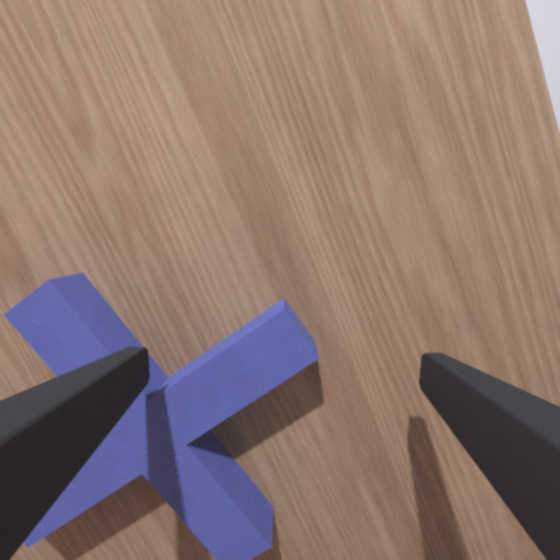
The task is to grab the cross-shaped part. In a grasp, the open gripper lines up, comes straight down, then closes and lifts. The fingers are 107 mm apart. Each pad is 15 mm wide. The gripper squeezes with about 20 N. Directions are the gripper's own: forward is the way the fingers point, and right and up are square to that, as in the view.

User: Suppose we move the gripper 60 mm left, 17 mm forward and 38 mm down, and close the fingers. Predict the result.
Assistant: It's held firmly, and lifts cleanly.

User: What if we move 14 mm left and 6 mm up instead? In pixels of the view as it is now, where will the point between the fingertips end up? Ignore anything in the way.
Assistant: (249, 350)
